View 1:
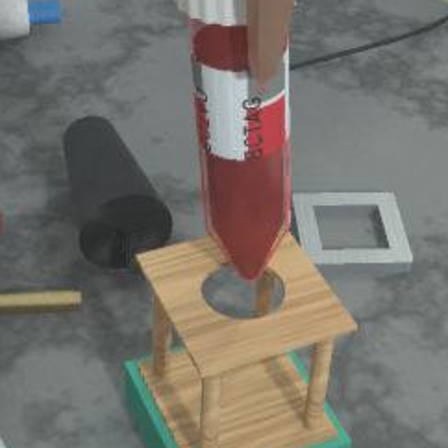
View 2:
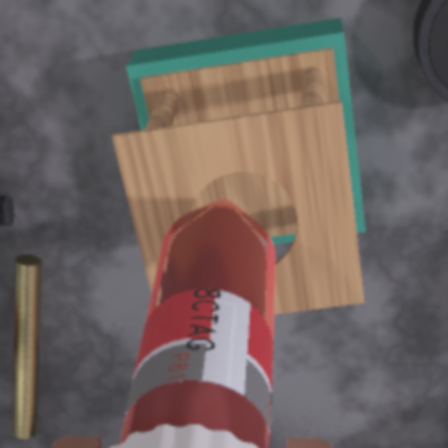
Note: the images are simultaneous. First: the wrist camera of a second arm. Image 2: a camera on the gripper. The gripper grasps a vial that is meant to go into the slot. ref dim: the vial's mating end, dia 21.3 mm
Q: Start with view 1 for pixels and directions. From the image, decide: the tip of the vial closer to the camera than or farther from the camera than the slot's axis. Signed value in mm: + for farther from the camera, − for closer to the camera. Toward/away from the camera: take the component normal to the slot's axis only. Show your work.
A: View 1: tip at (249, 275), slot at (243, 288)
View 2: tip at (223, 210), slot at (244, 224)
Let g be the gap along the axis, d the offset away from view 1's camera, and s the offset to the right in view 1
s ≈ 1.5 mm
In view 1 it looks 3.6 mm out along the axis: 0.72 g + 0.7 d = 3.6
In view 2 it looks -4.3 mm across the axis (right is positive): -0.98 d + 0.22 s = -4.3
Solving: g = 0.4 mm, d = 4.7 mm
Answer: 4.7
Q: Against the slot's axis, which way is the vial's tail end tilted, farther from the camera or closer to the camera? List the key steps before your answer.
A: Tip at (249, 275)
50 mm back along its center line: (242, 120)
If it were straight, that would be at (262, 118)
The difference has a component of 3.6 px closer to the camera
At about 2.53 px/mm, that's 3.6 / 2.53 = 1.4 mm
Its tail end leans asin(1.4 / 50) = 2° that way, so its tip points farther from the camera
Answer: closer
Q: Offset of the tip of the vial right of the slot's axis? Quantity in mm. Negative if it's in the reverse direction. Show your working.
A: Tip at (249, 275), slot at (243, 288)
Gap along the axis ≈ 0.4 mm
Pushed straight in, it lands at (249, 276)
Its miss has a component of 5.7 px right
Scale that way ≈ 3.87 px/mm
Offset = 5.7 / 3.87 = 1.5 mm
Answer: 1.5
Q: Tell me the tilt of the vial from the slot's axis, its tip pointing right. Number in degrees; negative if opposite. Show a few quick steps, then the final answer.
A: Tip at (249, 275)
50 mm back along its center line: (242, 120)
If it were straight, that would be at (262, 118)
The difference has a component of 19.7 px left
At about 4.36 px/mm, that's 19.7 / 4.36 = 4.5 mm
Its tail end leans asin(4.5 / 50) = 5° that way, so its tip points right
Answer: 5
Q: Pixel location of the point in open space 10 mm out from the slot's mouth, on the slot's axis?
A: (245, 260)
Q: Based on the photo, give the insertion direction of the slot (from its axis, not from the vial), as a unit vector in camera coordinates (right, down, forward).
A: [-0.04, 0.76, 0.65]
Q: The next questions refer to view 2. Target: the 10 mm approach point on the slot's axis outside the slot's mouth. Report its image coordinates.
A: (242, 244)
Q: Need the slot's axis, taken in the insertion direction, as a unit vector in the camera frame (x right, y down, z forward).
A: [0.00, -0.56, 0.83]
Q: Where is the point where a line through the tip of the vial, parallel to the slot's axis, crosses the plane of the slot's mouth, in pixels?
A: (224, 210)
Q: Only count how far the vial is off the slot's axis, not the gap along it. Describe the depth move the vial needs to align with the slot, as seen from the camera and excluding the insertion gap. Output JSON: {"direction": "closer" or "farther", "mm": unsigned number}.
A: {"direction": "farther", "mm": 2.4}
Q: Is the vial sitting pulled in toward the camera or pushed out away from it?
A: Pulled in toward the camera, 2.4 mm.
